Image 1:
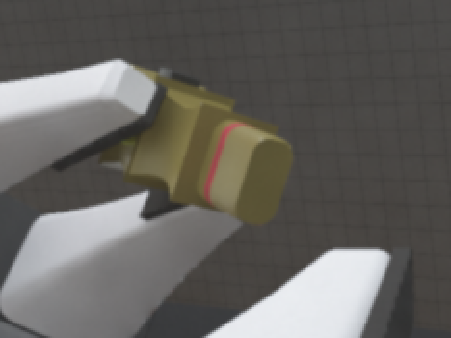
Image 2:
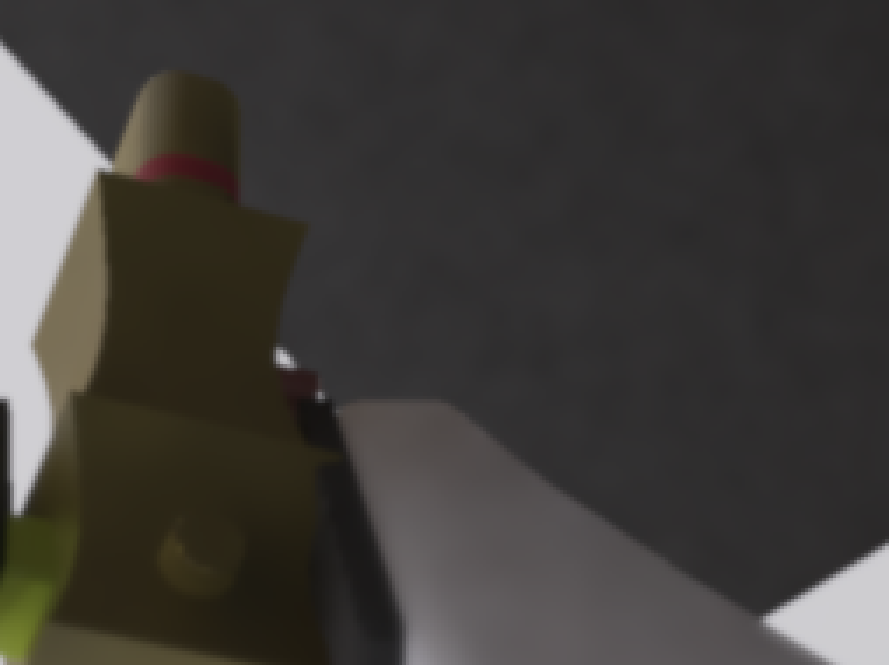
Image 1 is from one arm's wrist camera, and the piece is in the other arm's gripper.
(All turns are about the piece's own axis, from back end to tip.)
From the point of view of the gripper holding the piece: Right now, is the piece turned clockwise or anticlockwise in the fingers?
clockwise

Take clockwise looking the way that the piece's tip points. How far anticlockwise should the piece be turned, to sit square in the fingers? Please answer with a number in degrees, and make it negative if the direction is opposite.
17

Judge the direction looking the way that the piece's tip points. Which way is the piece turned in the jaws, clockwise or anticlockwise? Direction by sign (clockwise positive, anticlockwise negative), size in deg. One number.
17

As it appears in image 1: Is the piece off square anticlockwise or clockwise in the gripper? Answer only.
anticlockwise
